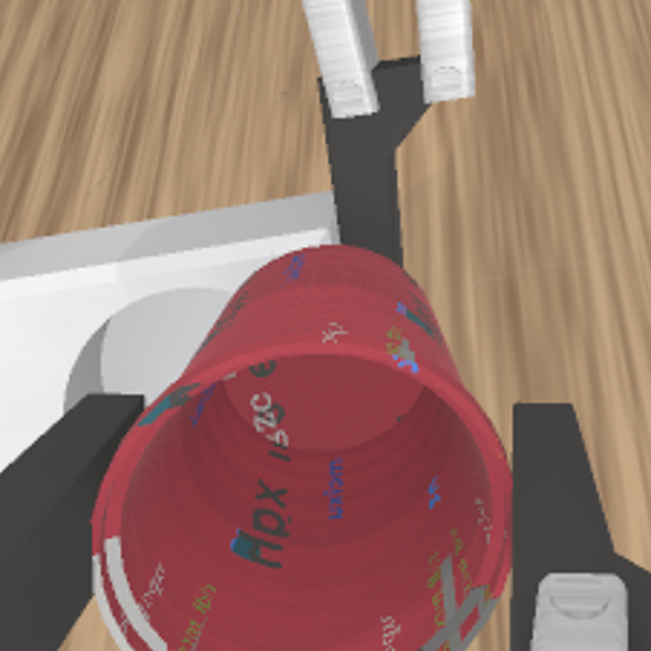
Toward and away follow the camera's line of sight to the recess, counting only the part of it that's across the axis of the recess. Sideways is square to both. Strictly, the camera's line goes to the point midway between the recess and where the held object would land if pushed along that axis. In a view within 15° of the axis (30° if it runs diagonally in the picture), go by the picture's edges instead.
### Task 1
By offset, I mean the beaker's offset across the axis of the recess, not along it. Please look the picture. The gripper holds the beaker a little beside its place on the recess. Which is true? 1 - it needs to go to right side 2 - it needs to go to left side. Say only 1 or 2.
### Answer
2
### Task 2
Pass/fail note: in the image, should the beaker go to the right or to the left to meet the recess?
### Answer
To the left
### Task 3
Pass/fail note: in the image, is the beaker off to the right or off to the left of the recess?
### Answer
Off to the right
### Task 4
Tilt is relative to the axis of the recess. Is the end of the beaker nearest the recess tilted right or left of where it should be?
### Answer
left
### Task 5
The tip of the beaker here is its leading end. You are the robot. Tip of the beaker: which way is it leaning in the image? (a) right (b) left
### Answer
b
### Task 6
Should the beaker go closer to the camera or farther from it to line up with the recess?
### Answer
Farther
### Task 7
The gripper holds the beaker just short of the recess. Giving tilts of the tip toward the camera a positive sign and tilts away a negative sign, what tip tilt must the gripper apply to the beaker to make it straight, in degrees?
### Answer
-3°
